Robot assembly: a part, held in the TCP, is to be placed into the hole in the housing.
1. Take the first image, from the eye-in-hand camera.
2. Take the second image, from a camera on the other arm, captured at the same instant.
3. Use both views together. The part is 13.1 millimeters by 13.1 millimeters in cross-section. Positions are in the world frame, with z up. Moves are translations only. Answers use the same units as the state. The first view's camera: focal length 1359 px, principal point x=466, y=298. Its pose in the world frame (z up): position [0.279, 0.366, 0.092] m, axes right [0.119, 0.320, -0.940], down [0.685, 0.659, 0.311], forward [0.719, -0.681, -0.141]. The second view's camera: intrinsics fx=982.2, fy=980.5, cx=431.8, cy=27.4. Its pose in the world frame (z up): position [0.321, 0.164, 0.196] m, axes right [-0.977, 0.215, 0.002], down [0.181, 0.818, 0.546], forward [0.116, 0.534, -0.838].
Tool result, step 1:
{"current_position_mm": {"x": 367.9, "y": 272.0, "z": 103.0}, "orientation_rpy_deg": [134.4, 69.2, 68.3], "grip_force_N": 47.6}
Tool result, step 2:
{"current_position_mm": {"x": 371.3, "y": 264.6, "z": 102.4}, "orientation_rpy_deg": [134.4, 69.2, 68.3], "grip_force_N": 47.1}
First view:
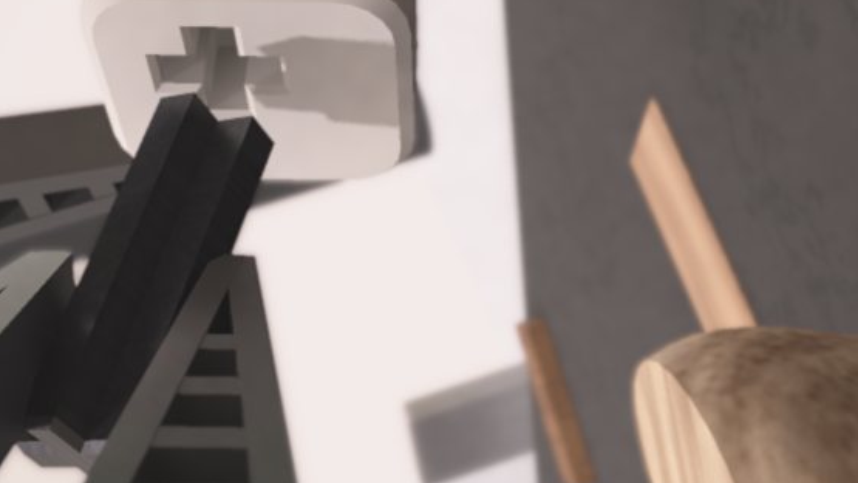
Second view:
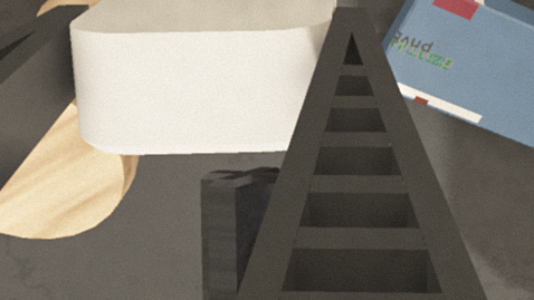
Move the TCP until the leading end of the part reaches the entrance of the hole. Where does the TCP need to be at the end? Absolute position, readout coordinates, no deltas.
{"x": 369.9, "y": 257.3, "z": 100.1}
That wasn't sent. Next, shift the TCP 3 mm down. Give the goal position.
{"x": 371.3, "y": 264.6, "z": 99.4}
